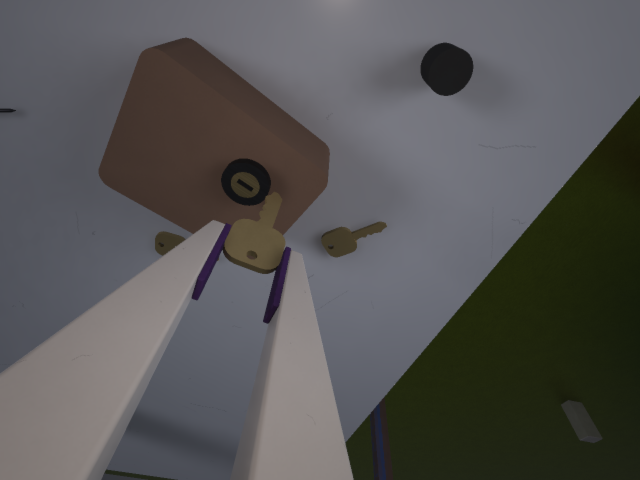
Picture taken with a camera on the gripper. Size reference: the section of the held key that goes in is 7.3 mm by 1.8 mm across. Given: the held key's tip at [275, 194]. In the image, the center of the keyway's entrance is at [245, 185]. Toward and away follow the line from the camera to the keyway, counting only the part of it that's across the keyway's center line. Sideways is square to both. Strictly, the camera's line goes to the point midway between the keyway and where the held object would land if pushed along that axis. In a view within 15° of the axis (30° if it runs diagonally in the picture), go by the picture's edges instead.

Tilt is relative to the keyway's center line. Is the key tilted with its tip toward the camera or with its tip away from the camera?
It's tilted 7° with its tip toward the camera.
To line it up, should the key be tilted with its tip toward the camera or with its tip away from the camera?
Tilt it 7° with its tip away from the camera.
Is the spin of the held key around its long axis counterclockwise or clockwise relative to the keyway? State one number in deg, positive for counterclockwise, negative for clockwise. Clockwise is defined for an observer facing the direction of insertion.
13
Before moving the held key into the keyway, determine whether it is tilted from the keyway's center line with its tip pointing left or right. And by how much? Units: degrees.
Right, 2°
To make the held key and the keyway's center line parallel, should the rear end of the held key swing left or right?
Right
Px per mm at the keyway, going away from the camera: 1.8
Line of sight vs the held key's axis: 38°
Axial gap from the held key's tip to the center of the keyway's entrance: 6.1 mm
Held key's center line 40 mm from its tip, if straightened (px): [257, 251]
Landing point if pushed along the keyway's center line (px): [277, 187]
